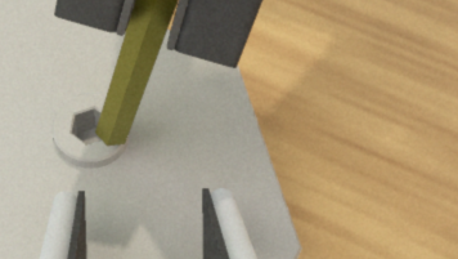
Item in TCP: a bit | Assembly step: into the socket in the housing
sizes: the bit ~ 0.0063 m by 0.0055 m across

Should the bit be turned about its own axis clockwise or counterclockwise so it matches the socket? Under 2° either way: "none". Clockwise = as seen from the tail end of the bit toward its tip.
Counterclockwise
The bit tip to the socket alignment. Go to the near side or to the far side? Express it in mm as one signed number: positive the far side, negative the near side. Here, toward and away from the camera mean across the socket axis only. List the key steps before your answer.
Tip at (112, 131), socket at (90, 125)
Gap along the axis ≈ 0.6 mm
Pushed straight in, it lands at (112, 133)
Its miss has a component of 8.9 px to the near side
Scale that way ≈ 5.17 px/mm
Offset = 8.9 / 5.17 = 1.7 mm
Answer: 1.7
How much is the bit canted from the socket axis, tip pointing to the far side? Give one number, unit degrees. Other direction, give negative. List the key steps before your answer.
Tip at (112, 131)
30 mm back along its center line: (143, 40)
If it were straight, that would be at (109, 36)
The difference has a component of 4.3 px to the near side
At about 5.79 px/mm, that's 4.3 / 5.79 = 0.7 mm
Its tail end leans asin(0.7 / 30) = 1° that way, so its tip points to the far side
Answer: 1
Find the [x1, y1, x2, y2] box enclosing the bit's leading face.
[95, 116, 129, 146]
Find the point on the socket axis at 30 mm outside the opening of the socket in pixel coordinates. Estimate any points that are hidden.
(83, 30)
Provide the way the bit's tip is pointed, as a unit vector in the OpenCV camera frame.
[-0.16, 0.50, 0.85]
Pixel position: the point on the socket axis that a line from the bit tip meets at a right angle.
(90, 124)
